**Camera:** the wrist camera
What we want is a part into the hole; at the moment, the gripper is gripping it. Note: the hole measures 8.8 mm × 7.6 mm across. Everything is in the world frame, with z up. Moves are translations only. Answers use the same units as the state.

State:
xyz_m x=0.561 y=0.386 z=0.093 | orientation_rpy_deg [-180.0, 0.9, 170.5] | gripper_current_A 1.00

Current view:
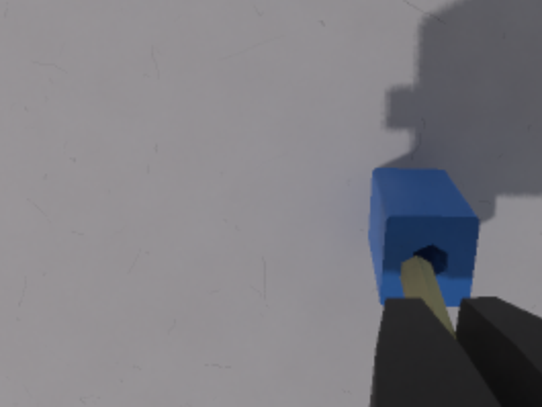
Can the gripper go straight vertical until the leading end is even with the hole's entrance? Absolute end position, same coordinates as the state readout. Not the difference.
x=0.561 y=0.386 z=0.093
